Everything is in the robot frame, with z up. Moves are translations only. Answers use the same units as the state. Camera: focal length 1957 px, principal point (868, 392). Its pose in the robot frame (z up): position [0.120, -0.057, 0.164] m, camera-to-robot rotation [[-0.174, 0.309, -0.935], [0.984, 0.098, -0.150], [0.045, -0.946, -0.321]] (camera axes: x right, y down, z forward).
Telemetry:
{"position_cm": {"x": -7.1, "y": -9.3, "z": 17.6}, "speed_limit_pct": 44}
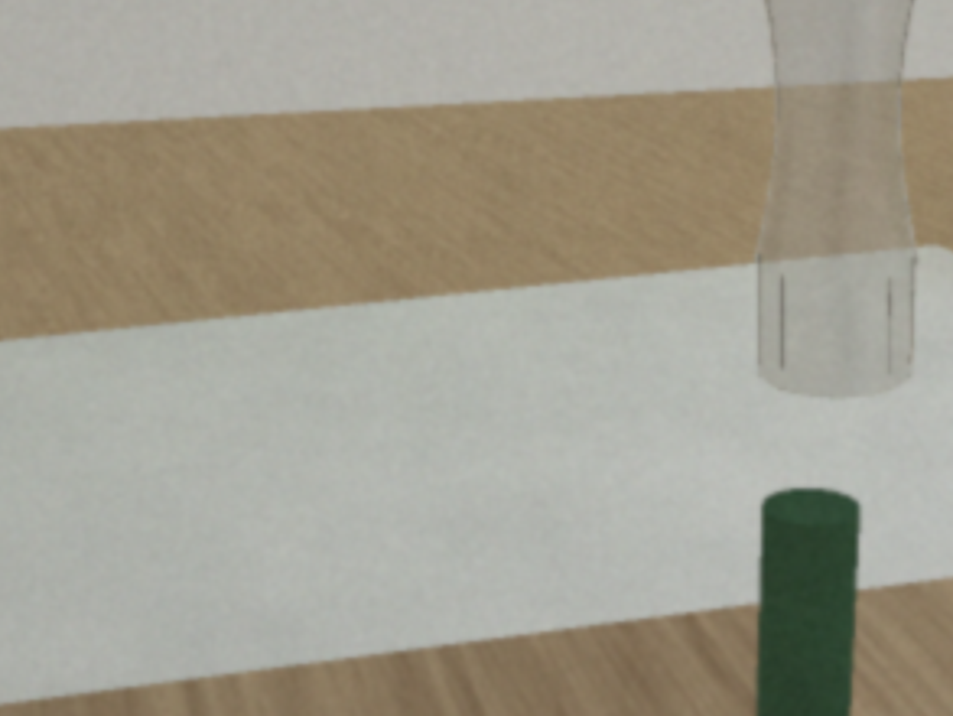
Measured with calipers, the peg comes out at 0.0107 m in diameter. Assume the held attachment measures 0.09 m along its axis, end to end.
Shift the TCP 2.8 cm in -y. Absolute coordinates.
{"x": -7.1, "y": -12.1, "z": 17.6}
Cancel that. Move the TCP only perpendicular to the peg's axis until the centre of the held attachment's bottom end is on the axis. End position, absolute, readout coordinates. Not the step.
{"x": -7.0, "y": -9.5, "z": 17.6}
